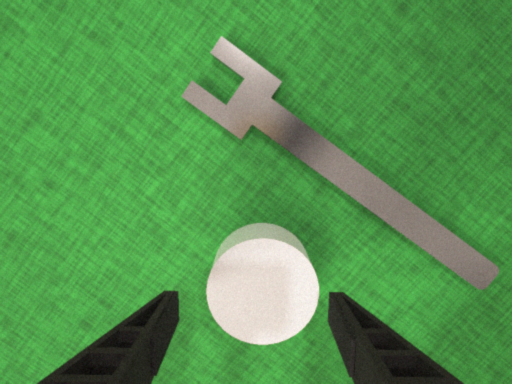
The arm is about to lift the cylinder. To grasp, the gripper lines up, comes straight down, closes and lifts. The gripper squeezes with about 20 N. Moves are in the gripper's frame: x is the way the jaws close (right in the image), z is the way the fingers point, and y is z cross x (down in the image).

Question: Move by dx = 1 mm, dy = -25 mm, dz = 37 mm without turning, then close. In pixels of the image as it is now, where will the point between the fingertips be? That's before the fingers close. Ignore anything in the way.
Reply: (257, 218)

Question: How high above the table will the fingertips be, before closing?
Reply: 11 mm

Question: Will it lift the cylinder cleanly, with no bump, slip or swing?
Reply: No.
